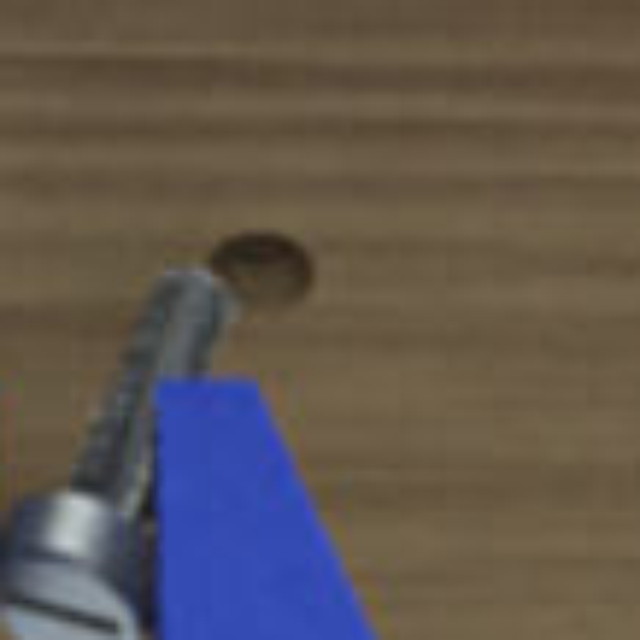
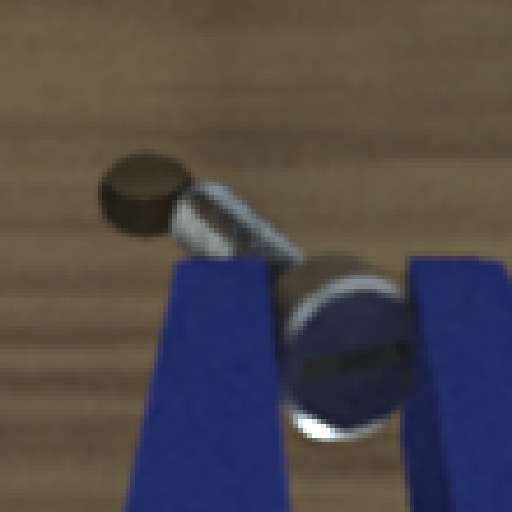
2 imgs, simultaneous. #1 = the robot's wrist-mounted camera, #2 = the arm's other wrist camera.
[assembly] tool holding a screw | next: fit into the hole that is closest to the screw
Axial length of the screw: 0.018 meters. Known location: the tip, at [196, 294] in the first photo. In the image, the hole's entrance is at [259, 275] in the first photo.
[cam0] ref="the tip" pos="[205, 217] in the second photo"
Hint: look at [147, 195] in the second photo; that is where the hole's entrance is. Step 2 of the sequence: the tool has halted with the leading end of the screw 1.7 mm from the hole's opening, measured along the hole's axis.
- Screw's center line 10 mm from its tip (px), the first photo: [124, 463]
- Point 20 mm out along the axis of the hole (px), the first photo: [273, 584]
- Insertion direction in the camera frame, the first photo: [0.00, -0.48, 0.88]
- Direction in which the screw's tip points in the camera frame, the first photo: [0.33, -0.60, 0.73]
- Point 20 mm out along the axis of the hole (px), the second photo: [160, 437]
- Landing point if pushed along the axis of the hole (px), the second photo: [204, 199]
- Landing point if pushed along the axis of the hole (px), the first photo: [195, 270]
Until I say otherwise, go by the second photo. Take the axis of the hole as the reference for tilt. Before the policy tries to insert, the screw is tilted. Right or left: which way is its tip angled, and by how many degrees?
Left, 20 degrees
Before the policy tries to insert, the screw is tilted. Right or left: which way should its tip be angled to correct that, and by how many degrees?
Right, 20 degrees
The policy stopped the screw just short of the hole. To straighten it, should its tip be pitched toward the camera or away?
Its tip should be pitched toward the camera.
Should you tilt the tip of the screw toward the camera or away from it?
toward
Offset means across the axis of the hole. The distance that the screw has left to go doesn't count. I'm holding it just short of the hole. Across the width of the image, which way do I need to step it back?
To the left.
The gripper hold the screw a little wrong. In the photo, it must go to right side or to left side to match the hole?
Left side
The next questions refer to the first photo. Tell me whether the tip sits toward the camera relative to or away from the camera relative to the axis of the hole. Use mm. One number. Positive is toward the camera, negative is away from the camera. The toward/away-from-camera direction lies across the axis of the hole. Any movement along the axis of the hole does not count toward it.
0.4
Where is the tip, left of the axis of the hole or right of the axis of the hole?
Left
